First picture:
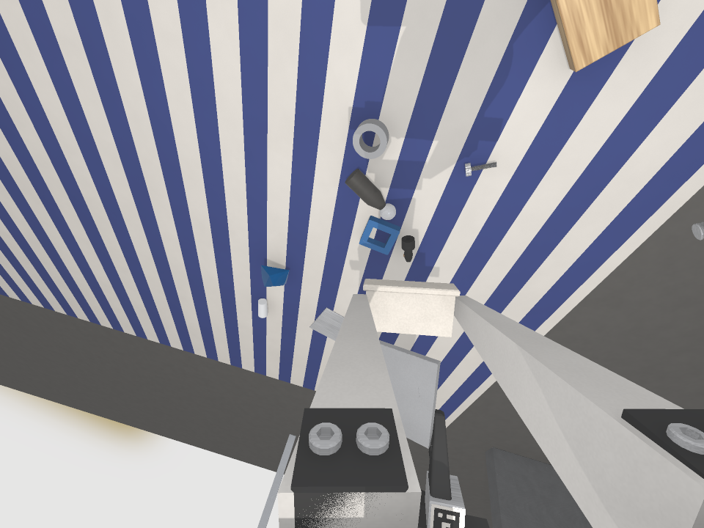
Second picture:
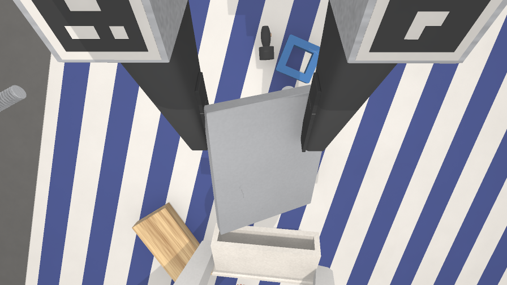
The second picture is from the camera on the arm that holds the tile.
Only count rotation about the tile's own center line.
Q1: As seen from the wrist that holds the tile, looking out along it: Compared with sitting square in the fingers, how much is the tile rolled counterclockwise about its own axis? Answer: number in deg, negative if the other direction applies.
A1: +24
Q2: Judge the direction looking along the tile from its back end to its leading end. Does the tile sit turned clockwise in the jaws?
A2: No
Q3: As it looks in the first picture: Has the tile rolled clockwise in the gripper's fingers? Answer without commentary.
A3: Yes
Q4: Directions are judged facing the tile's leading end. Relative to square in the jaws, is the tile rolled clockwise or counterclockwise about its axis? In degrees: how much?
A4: 24° clockwise
